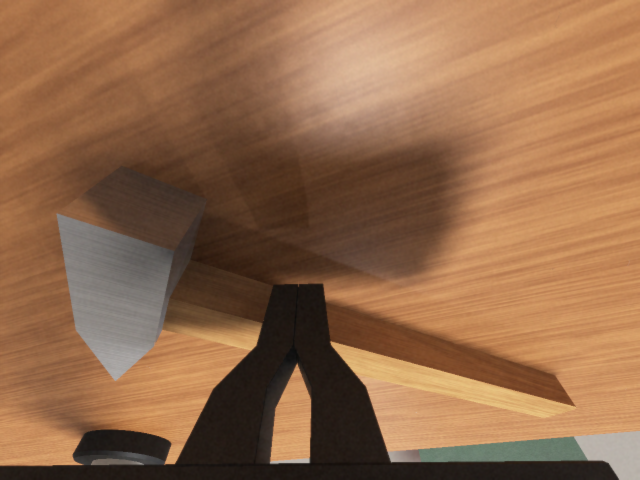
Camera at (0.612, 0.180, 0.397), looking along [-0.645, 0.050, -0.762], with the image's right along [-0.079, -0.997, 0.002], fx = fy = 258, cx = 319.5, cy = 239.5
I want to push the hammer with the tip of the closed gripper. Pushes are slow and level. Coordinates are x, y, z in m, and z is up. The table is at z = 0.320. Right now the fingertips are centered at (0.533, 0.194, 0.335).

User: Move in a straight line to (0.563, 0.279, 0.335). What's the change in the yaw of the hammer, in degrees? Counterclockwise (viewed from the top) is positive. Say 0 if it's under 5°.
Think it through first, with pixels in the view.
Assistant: The push goes from (299, 295) to (27, 251).
In the view, it goes mostly left.
The center of mass is at (190, 300). Projected to the push's height, it's at (188, 305).
The push's line passes above the center of mass.
Pushing left, above the center of mass, turns it counterclockwise.
Answer: 34

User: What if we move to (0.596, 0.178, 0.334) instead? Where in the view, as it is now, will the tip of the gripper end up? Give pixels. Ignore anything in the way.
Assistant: (334, 113)

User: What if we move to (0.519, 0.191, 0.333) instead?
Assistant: (311, 312)
